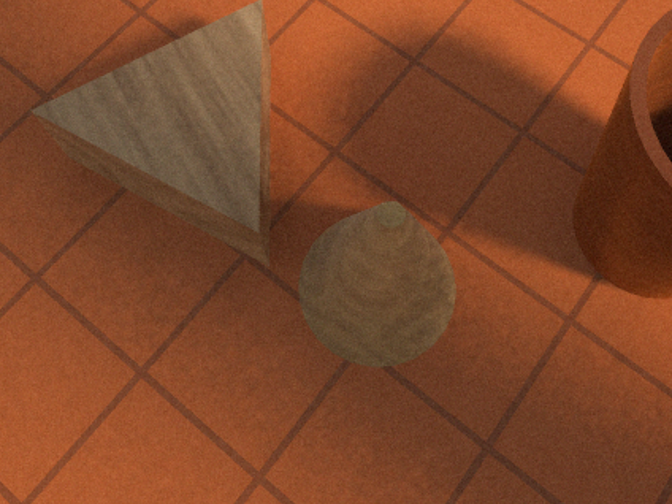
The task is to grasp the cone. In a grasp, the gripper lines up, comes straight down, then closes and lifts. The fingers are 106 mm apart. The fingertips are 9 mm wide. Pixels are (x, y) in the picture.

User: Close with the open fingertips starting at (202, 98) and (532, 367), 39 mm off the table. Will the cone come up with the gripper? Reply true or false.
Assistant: true
